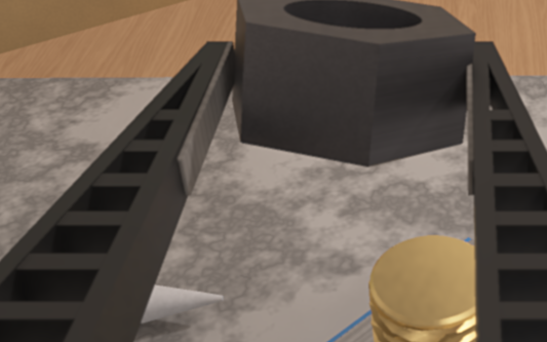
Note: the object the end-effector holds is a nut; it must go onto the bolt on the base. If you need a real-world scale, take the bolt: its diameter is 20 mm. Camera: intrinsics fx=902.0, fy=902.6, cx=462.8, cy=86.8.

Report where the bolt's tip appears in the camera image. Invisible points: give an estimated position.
[432, 275]

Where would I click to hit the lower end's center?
[344, 123]

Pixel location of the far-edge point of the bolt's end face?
[427, 235]

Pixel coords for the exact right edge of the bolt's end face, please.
[490, 270]

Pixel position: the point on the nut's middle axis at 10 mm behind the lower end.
[349, 59]

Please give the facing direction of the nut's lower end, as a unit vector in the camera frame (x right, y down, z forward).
[-0.11, 0.96, 0.26]

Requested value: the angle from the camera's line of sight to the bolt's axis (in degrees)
45

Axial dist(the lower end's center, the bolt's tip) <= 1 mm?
no

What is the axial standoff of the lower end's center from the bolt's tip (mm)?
21

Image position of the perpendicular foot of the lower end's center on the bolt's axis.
[429, 168]

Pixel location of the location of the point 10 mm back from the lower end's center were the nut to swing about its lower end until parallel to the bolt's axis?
[339, 67]

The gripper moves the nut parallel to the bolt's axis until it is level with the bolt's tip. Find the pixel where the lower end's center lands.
[353, 227]

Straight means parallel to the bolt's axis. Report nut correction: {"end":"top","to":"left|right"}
{"end":"top","to":"left"}

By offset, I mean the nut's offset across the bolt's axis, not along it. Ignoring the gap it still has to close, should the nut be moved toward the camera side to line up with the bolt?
Yes

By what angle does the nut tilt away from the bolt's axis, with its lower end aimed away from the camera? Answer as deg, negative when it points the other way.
-17

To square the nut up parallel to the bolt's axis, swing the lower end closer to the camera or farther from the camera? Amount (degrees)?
17° farther
